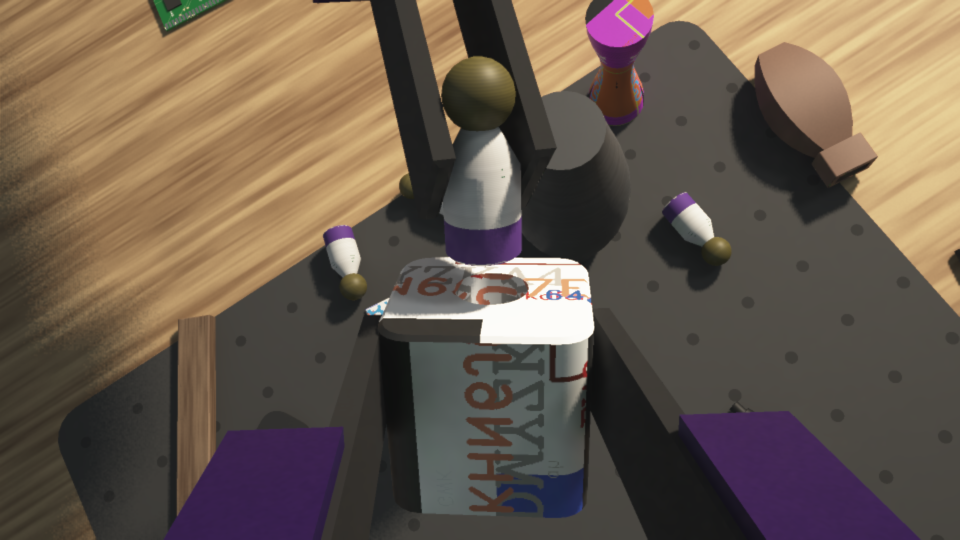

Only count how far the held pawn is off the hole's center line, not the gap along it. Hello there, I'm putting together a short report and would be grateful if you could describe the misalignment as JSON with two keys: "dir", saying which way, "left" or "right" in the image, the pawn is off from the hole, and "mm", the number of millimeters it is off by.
{"dir": "left", "mm": 1.3}

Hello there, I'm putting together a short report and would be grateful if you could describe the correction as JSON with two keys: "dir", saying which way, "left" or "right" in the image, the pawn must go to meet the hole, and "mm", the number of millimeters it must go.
{"dir": "right", "mm": 1.3}

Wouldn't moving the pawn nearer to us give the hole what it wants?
No

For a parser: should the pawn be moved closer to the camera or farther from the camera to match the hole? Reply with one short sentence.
It should be moved farther from the camera.

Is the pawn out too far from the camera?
No
